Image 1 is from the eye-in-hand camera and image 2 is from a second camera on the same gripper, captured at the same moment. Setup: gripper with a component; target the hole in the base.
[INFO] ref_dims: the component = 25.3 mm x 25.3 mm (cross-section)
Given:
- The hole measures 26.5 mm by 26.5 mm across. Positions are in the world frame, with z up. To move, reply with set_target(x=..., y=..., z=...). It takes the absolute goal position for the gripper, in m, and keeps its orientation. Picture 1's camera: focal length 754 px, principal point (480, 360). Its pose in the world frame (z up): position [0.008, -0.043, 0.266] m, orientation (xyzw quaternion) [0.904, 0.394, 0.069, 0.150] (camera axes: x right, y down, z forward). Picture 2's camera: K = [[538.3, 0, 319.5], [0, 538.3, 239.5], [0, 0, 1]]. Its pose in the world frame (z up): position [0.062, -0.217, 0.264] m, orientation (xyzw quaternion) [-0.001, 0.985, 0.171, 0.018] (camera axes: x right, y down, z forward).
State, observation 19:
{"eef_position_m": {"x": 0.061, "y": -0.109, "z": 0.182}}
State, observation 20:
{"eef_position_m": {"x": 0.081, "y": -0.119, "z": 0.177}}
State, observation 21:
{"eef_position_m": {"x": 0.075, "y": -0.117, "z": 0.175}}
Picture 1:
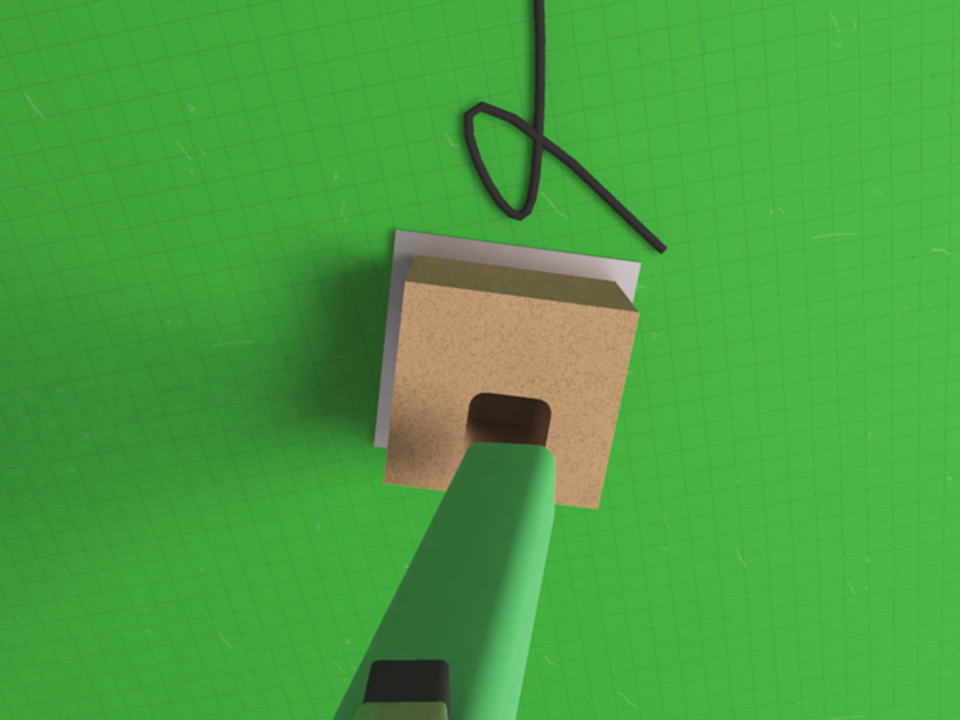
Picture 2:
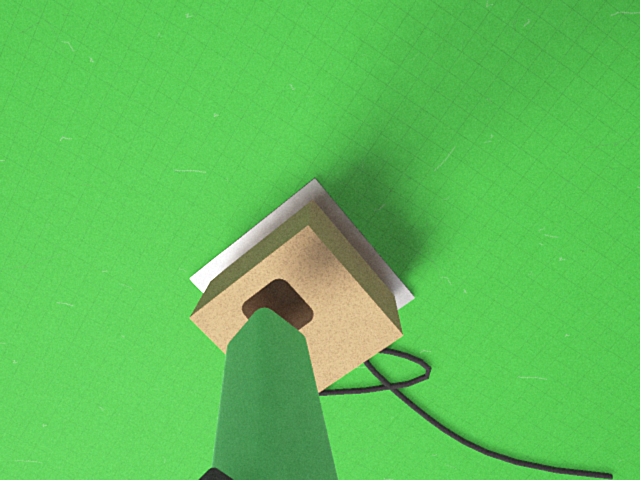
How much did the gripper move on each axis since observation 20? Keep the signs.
{"x": -0.006, "y": 0.002, "z": -0.002}
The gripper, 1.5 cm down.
set_target(x=0.075, y=-0.117, z=0.160)
